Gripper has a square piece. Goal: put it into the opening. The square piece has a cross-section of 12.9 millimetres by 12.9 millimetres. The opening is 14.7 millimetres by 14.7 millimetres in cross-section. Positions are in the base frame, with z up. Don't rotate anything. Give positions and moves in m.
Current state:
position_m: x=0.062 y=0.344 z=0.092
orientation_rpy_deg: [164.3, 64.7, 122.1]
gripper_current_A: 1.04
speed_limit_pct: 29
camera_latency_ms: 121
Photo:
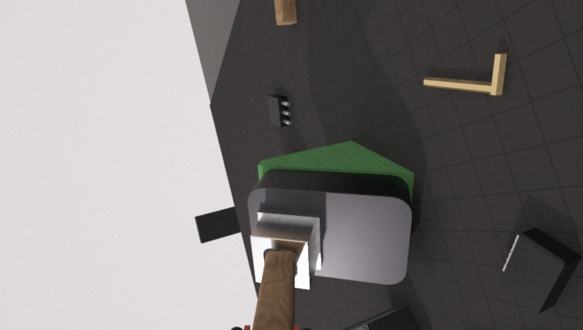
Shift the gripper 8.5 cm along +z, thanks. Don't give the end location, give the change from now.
x=0.000 y=0.000 z=0.085
